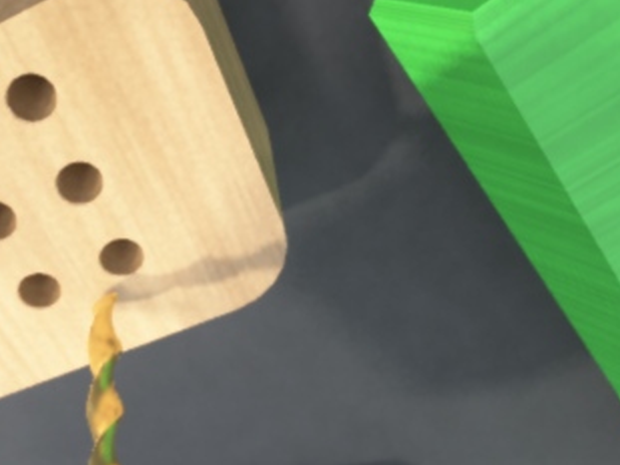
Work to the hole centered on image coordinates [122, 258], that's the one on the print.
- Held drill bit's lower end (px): [104, 303]
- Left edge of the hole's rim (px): [99, 259]
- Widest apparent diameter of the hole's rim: 45 px
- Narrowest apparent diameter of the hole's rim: 37 px
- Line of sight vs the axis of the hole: 37 degrees
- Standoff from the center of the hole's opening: 1.8 mm
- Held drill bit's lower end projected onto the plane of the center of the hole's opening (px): [104, 294]
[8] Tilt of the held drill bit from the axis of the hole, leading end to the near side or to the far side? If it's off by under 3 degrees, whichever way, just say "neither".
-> neither
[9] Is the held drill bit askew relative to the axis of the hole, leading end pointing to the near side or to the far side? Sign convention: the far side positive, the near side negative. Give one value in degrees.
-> 1
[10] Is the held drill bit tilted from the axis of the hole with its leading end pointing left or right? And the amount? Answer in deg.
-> 0 degrees
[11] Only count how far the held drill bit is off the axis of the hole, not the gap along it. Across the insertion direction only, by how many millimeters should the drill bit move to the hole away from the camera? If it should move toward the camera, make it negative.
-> -5.3 mm
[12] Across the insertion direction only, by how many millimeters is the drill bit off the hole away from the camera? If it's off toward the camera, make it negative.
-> +5.3 mm
